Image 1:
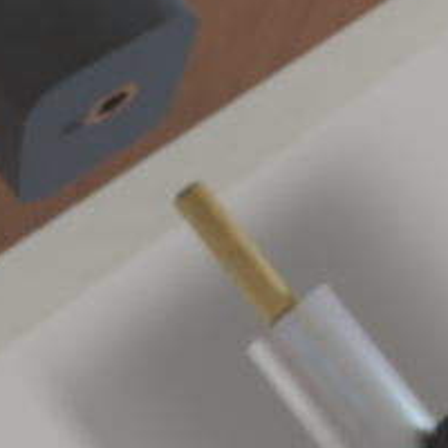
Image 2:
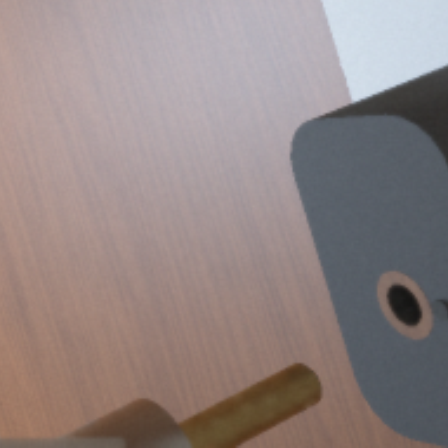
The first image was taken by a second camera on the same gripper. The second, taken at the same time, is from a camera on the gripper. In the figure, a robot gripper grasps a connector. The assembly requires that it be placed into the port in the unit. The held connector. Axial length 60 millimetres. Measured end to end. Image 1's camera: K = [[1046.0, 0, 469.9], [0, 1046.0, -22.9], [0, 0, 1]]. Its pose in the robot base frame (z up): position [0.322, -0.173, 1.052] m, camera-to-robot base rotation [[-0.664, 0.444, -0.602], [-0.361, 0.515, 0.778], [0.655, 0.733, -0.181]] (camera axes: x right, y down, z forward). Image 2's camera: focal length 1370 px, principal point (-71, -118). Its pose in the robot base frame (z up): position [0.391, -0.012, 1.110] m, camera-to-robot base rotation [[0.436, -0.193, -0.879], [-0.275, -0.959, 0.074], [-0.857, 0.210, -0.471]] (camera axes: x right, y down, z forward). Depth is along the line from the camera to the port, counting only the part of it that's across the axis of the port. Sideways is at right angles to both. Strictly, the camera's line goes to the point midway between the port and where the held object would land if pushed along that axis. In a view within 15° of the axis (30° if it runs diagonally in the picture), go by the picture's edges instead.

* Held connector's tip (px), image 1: (186, 190)
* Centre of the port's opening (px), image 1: (111, 103)
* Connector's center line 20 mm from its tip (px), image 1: (297, 331)
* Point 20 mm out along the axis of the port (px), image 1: (216, 237)
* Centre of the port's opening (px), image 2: (404, 305)
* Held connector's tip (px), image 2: (310, 380)
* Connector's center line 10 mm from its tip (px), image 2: (231, 422)
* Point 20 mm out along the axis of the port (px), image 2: (256, 380)
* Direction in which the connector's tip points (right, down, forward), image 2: [0.86, -0.21, 0.47]
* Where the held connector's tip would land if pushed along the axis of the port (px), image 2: (412, 327)
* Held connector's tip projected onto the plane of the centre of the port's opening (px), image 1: (112, 96)
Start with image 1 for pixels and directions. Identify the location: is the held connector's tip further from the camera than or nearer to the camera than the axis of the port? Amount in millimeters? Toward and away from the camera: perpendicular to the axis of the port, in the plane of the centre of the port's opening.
2.2 mm nearer
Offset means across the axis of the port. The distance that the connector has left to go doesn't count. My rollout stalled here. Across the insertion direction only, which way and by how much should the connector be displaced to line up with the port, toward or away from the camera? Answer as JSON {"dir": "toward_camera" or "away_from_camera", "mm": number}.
{"dir": "away_from_camera", "mm": 2.2}
